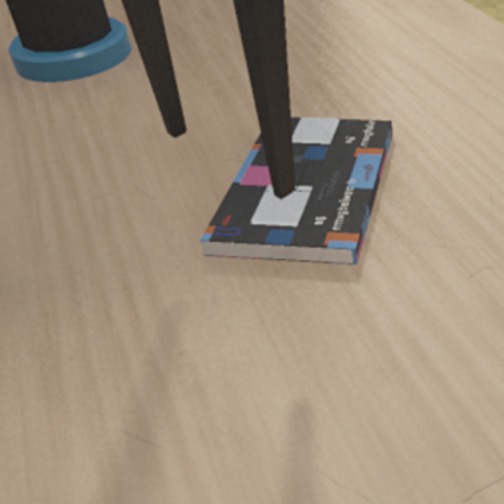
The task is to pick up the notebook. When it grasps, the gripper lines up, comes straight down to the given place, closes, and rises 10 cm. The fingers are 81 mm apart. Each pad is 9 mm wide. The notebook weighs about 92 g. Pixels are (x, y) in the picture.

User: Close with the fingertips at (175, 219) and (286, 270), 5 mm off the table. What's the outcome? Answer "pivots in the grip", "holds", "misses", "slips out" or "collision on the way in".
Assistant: slips out
